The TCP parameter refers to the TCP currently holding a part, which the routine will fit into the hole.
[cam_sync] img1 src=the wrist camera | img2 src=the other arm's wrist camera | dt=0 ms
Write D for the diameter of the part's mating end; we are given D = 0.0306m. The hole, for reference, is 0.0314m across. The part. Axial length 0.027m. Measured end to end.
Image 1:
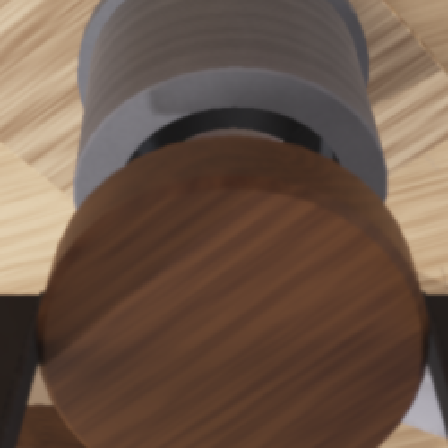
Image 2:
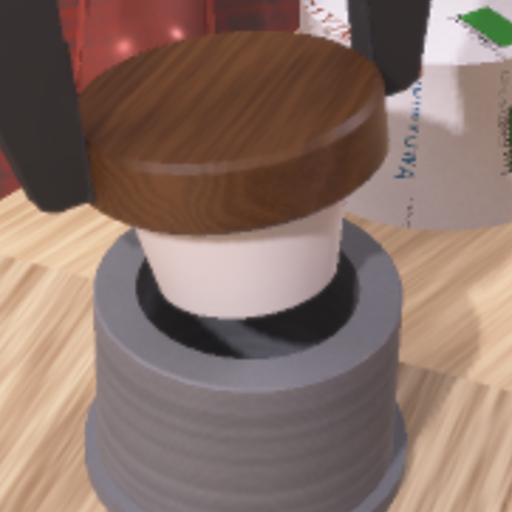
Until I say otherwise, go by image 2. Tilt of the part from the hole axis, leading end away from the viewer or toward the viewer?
toward
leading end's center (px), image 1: (232, 211)
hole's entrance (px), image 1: (231, 198)
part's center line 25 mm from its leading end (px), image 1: (232, 339)
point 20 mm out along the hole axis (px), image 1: (239, 317)
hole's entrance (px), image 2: (247, 285)
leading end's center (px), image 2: (247, 270)
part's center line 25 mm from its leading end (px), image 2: (225, 108)
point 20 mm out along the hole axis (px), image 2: (249, 168)
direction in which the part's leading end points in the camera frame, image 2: [0.14, 0.91, 0.38]
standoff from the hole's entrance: 2.6 mm
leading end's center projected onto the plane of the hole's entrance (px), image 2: (247, 284)
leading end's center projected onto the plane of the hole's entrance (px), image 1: (232, 197)
